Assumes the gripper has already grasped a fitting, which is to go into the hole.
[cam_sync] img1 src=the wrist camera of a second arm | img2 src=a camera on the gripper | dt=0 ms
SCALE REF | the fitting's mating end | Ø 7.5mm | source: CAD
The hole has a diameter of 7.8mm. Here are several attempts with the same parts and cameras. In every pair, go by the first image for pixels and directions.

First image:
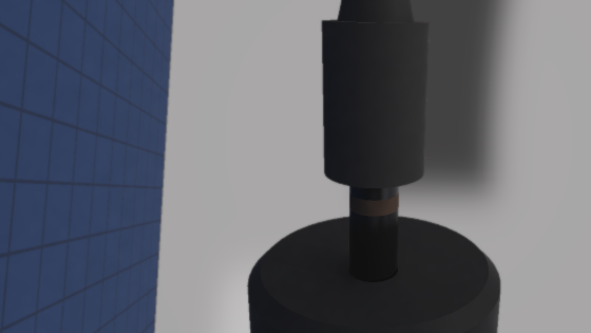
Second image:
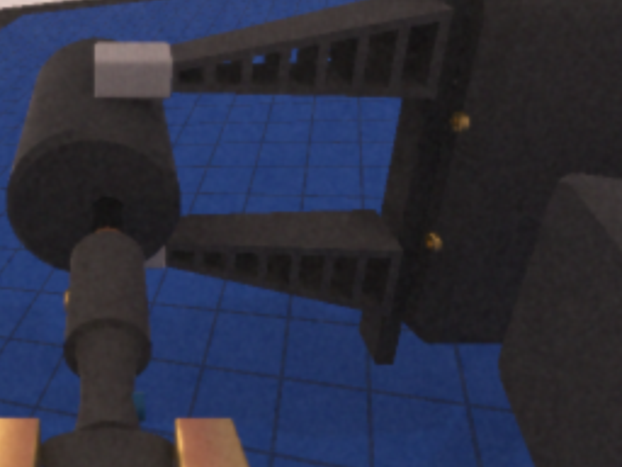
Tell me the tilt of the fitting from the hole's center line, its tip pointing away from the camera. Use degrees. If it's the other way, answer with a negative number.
0

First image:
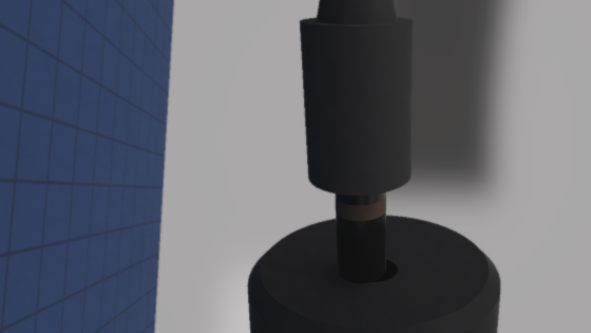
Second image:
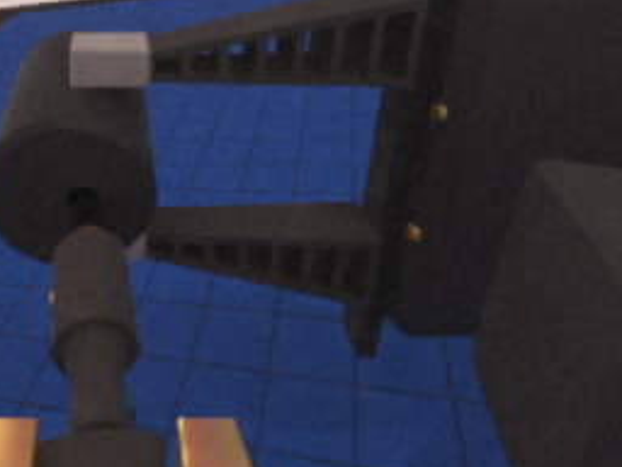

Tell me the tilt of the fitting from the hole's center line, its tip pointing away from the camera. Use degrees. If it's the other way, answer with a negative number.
4

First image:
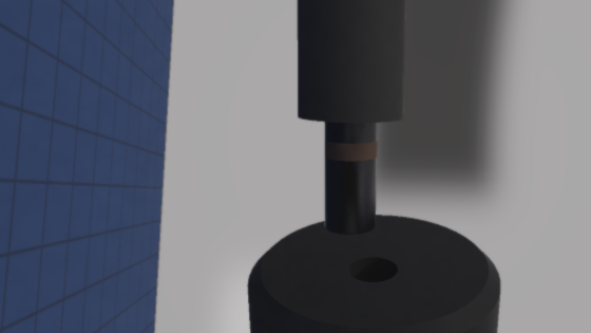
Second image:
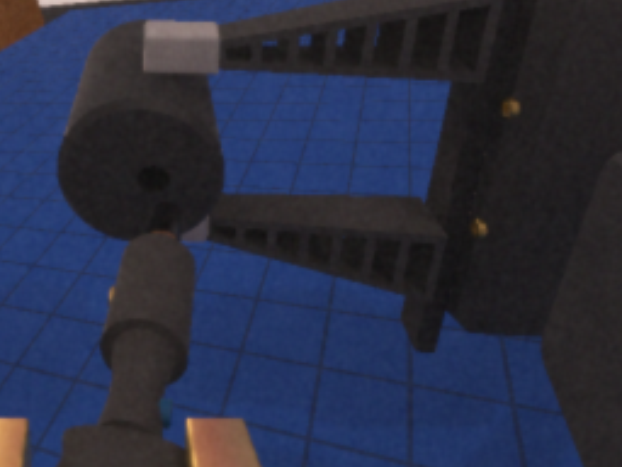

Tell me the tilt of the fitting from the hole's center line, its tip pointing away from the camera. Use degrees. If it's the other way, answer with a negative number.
-7
